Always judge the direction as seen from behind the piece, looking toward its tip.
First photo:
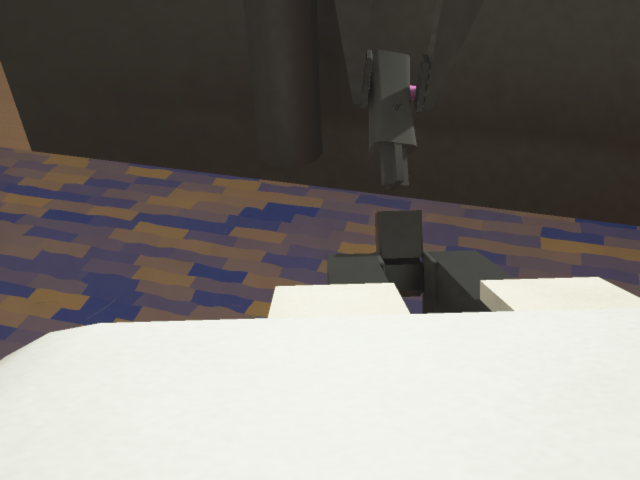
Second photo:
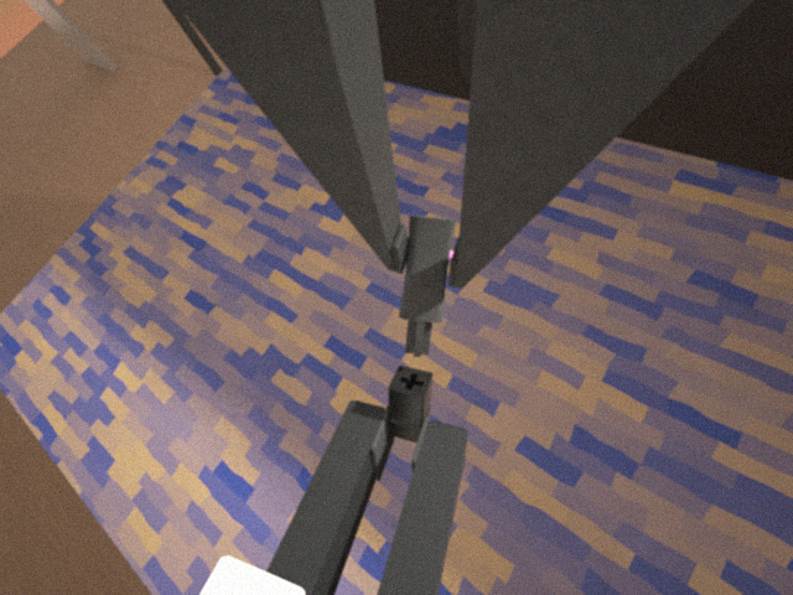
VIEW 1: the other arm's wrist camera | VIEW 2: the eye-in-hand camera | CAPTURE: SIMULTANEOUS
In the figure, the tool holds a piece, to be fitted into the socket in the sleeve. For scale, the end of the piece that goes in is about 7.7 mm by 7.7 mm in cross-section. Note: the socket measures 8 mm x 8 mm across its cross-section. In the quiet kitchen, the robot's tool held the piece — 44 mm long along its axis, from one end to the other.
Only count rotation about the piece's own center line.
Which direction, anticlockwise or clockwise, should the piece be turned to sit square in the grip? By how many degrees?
clockwise, 16°
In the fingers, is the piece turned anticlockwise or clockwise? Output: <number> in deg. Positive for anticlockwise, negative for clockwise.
16
